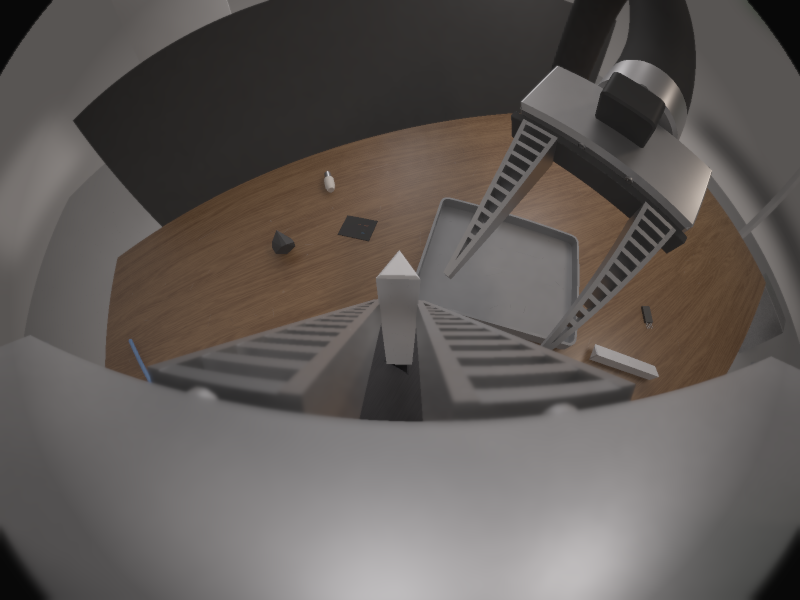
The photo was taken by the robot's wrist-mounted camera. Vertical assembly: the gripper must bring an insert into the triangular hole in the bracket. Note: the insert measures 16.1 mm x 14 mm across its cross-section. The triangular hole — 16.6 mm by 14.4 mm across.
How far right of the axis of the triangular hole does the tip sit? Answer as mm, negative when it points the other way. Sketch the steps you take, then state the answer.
Tip at (399, 358), triangular hole at (399, 360)
Gap along the axis ≈ 8.1 mm
Pushed straight in, it lands at (399, 360)
Its miss has a component of 0.0 px left
Scale that way ≈ 1.48 px/mm
Offset = 0.0 / 1.48 = 0.0 mm
=> 0.0

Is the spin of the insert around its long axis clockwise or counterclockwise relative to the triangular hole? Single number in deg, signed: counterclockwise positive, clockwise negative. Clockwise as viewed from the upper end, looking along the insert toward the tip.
29

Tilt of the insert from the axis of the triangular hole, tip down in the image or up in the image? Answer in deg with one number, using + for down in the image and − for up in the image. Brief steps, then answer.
Tip at (399, 358)
50 mm back along its center line: (399, 322)
If it were straight, that would be at (395, 335)
The difference has a component of 14.0 px up in the image
At about 1.95 px/mm, that's 14.0 / 1.95 = 7.2 mm
Its upper end leans asin(7.2 / 50) = 8° that way, so its tip points down in the image
=> 8

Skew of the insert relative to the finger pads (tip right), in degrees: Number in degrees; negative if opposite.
0

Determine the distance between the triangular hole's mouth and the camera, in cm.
19.4 cm

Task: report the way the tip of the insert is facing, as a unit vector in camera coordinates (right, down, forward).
[0.00, 0.54, 0.84]

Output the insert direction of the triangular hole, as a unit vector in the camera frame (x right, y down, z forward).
[0.03, 0.41, 0.91]

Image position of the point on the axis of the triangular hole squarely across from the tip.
(399, 358)
